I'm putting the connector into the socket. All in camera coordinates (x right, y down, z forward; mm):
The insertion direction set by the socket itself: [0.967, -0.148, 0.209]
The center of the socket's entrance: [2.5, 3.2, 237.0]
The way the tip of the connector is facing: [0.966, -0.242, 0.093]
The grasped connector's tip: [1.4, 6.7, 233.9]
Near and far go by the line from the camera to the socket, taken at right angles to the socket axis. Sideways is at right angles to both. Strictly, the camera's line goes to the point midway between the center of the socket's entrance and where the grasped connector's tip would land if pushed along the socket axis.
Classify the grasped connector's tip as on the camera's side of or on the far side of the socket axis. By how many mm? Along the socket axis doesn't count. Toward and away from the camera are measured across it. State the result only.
Camera's side, 2.7 mm
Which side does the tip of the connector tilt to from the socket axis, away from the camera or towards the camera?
Towards
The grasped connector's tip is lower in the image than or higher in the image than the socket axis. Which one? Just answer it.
Lower
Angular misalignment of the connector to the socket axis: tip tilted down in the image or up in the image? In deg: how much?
Up, 5 degrees
